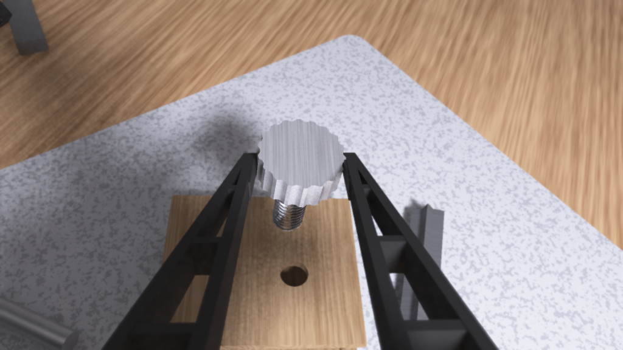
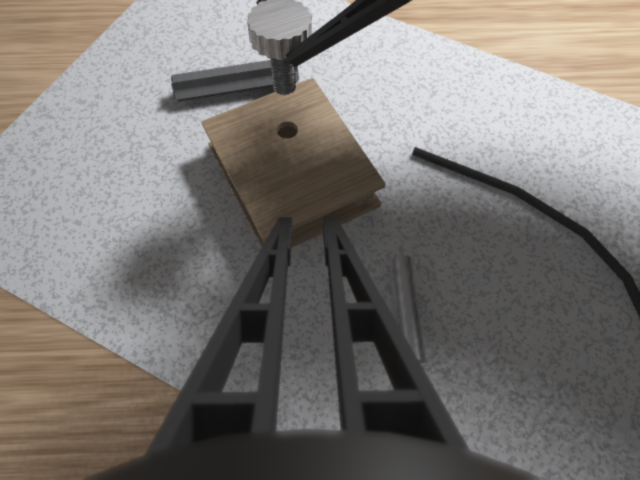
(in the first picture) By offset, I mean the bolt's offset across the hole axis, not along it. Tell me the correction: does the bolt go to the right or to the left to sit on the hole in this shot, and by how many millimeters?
To the right, 6 millimeters

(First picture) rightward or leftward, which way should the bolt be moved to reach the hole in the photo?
rightward

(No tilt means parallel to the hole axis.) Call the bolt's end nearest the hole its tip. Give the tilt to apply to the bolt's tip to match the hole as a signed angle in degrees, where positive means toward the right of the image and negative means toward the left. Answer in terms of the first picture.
+3°

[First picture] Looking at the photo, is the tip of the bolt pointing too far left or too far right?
It's pointing too far left.

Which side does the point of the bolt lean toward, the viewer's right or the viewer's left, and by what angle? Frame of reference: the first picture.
The viewer's left, 3°

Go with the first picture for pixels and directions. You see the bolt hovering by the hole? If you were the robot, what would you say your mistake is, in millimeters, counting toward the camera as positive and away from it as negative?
-1 mm
